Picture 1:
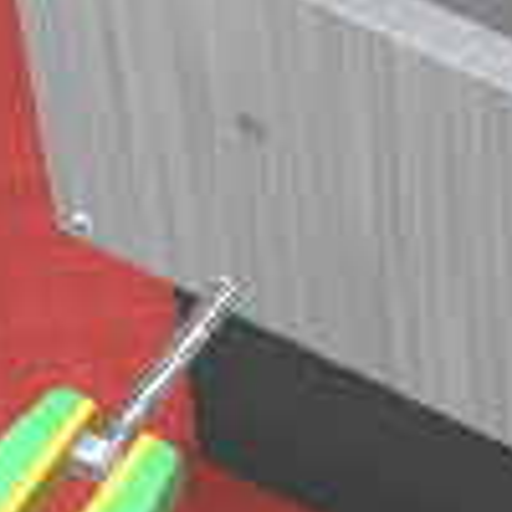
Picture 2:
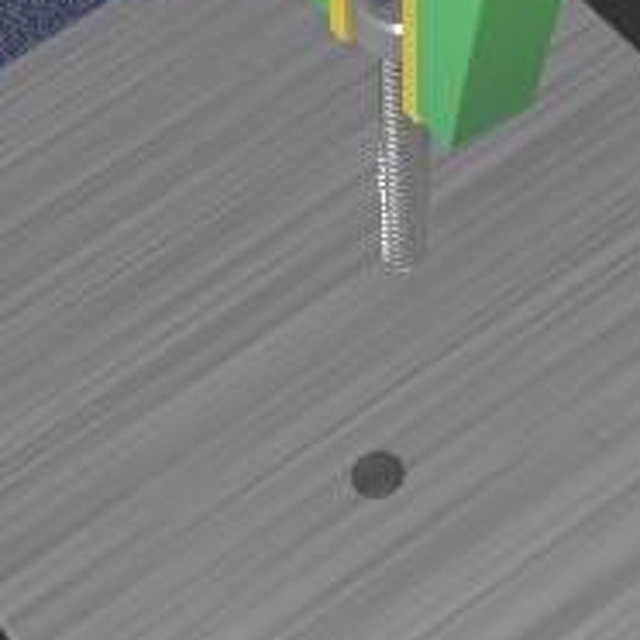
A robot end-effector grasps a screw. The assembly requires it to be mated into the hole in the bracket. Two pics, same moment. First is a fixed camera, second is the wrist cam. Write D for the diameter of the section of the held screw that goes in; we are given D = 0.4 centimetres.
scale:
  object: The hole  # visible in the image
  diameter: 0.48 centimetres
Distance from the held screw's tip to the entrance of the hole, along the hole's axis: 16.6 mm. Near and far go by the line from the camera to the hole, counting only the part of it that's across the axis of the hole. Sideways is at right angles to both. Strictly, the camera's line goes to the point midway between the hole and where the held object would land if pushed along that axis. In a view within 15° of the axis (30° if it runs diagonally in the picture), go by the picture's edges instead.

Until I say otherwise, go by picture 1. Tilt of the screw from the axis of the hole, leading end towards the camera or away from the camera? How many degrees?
towards, 7°
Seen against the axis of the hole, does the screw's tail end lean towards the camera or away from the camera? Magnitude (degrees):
away, 7°
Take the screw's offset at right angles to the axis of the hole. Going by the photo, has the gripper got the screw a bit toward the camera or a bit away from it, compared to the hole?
A bit away from the camera, 6.7 mm.
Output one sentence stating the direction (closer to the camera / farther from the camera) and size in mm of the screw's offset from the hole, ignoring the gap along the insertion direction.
The screw is 6.7 mm farther from the camera.
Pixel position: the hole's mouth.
(250, 128)
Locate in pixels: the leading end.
(230, 286)
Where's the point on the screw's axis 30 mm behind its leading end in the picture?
(96, 463)
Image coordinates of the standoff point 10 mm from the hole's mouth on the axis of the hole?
(209, 182)
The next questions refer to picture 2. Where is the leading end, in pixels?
(405, 254)
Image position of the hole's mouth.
(377, 474)
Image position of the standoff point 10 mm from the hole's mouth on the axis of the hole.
(361, 416)
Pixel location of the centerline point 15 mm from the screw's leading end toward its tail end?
(405, 138)
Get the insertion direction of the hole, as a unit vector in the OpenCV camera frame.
[0.13, 0.50, 0.86]
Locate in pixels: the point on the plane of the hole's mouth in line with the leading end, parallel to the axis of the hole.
(429, 361)
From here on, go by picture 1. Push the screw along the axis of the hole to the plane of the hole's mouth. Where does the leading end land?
(297, 195)
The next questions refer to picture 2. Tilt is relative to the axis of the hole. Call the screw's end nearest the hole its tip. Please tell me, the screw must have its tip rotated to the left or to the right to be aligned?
To the right.
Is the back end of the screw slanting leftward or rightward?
It slants rightward.
